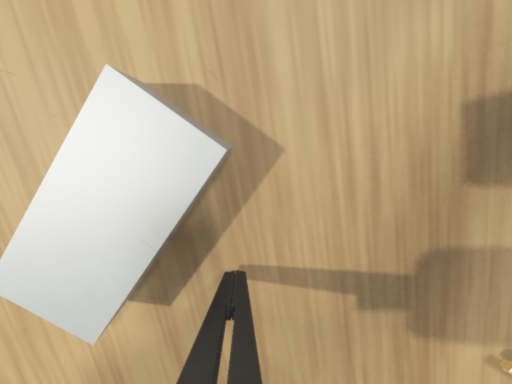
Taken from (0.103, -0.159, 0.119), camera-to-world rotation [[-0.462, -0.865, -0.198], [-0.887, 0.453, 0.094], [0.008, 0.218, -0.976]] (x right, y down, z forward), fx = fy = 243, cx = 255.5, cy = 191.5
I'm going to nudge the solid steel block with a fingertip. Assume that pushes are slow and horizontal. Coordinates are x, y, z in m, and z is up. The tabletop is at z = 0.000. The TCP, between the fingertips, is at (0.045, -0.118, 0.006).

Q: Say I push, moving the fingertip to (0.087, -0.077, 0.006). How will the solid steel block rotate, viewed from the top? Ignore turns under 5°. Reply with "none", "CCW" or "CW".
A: CW
